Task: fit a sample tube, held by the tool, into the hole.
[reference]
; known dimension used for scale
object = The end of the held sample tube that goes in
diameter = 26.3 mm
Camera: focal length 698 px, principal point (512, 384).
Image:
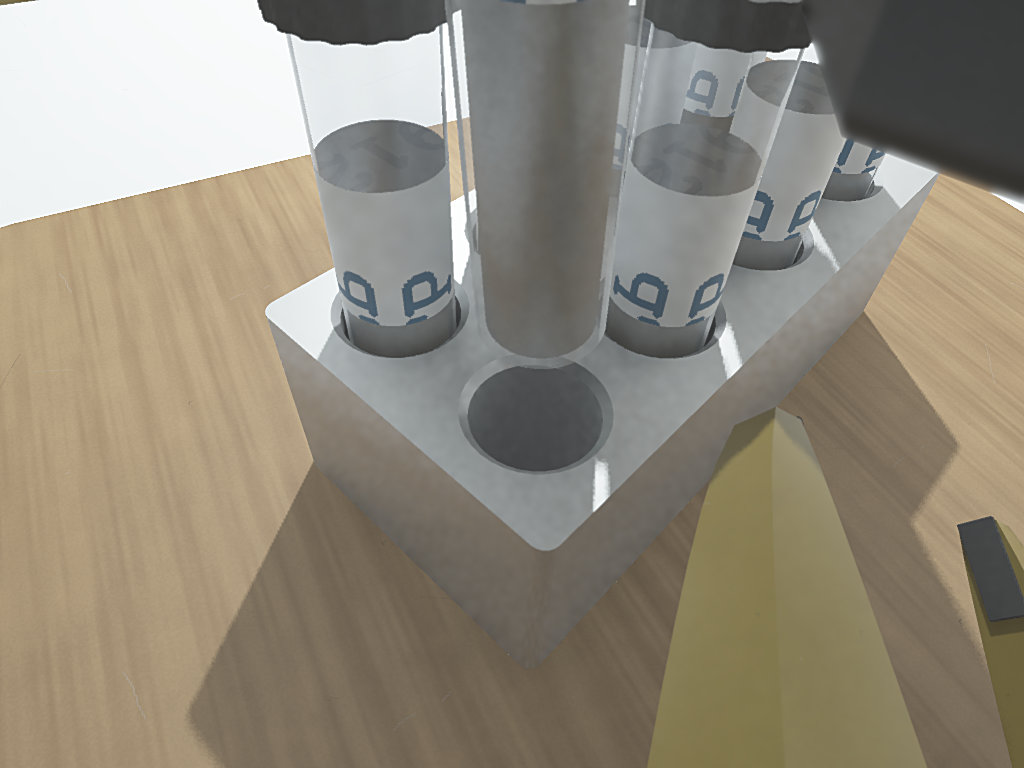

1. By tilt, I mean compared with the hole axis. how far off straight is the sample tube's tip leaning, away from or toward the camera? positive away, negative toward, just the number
+4°
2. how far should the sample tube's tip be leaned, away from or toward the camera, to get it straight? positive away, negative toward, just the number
-4°
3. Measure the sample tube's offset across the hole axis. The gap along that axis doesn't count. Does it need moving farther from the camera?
No.
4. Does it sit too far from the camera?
Yes.
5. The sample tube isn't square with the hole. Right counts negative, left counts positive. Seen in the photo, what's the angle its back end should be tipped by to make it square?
-3°
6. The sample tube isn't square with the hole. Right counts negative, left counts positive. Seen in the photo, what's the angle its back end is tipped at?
3°
